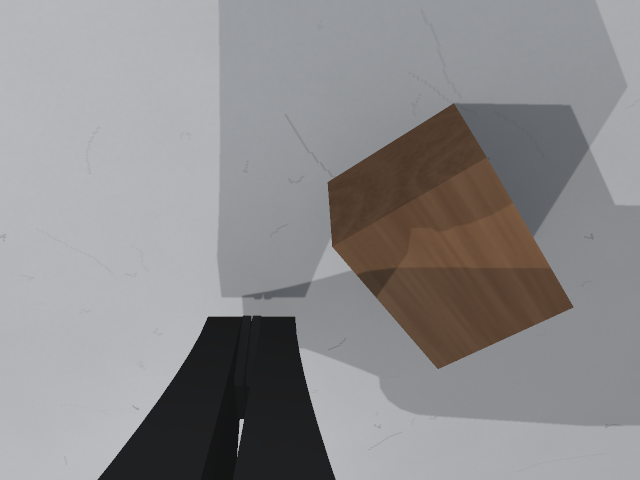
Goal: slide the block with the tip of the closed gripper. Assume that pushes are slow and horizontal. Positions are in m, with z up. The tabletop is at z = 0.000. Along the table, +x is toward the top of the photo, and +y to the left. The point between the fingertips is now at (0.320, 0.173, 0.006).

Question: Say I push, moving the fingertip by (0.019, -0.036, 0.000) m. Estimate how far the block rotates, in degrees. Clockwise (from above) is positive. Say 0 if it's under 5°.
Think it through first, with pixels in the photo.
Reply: The push goes from (253, 332) to (442, 254).
In the photo, it goes mostly right.
The center of mass is at (445, 242). Projected to the push's height, it's at (440, 229).
The push's line passes below the center of mass.
Pushing right, below the center of mass, turns it counterclockwise.
Answer: -32
